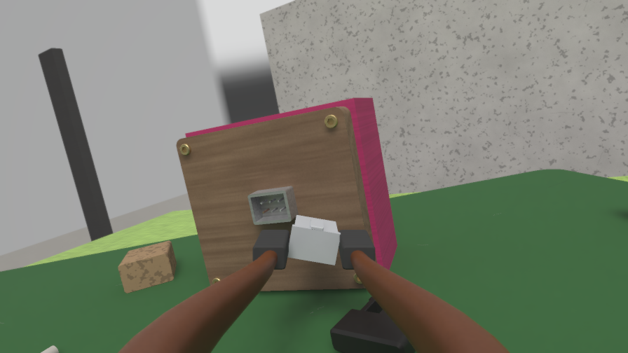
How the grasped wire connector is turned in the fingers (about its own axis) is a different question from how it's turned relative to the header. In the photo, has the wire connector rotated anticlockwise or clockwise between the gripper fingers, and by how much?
It has rotated 10.0° clockwise between the fingers.
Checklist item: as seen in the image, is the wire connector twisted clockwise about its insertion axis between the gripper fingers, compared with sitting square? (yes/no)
Yes
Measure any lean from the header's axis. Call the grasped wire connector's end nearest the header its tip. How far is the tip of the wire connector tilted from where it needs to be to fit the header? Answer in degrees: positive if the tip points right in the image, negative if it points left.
-18.9°
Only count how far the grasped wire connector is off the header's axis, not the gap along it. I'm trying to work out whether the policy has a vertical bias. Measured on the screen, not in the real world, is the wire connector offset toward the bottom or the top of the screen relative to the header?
Bottom
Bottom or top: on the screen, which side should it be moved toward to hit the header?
top
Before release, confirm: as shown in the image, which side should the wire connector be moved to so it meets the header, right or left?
Left
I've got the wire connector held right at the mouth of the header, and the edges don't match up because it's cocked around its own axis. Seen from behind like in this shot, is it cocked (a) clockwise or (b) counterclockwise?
a
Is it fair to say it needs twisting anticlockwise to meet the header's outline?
Yes
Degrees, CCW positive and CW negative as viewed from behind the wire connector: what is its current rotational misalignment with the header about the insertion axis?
-20.8°
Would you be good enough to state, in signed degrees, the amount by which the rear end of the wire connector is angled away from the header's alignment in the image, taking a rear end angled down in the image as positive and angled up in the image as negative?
-4.2°
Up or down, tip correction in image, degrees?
Up 4.2°
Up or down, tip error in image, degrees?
Down 4.2°
